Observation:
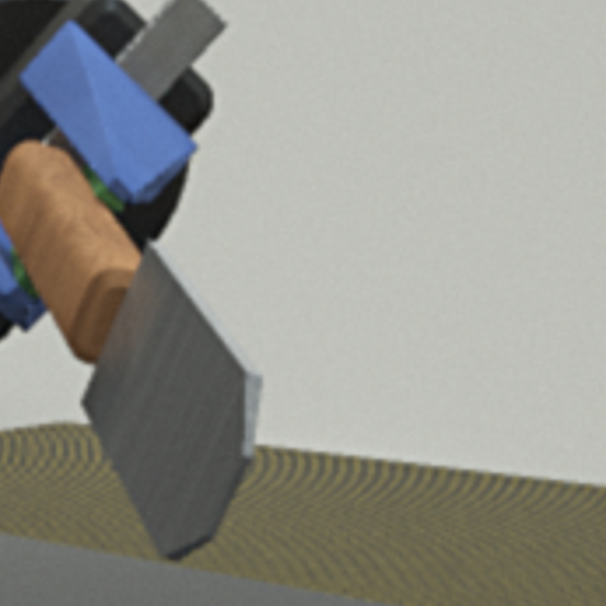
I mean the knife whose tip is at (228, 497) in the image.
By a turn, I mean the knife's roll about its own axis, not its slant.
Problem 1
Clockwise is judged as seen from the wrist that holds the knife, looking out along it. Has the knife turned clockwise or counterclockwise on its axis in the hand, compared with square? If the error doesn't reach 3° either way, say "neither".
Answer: Clockwise
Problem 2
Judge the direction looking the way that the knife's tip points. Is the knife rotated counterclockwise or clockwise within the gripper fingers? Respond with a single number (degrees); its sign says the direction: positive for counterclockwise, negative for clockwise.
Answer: -23
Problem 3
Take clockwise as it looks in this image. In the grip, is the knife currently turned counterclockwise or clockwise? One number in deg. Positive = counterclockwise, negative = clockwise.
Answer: 23
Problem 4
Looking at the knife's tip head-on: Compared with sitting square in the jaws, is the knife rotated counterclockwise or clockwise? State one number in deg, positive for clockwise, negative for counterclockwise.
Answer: -23
